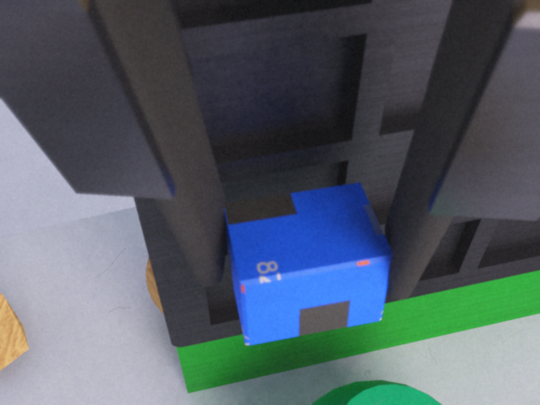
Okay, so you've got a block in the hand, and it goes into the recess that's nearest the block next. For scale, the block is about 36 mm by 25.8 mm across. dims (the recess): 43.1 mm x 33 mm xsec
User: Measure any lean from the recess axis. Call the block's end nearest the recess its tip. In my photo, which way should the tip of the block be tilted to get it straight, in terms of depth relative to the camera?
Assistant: Toward the camera
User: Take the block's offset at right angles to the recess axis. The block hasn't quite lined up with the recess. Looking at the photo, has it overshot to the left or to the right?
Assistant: It has overshot to the right.
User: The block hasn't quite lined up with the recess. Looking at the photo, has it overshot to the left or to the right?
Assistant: It has overshot to the right.
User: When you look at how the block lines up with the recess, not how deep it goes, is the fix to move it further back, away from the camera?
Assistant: Yes
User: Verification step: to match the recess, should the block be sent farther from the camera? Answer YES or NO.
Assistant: YES
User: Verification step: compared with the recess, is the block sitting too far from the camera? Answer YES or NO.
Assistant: NO
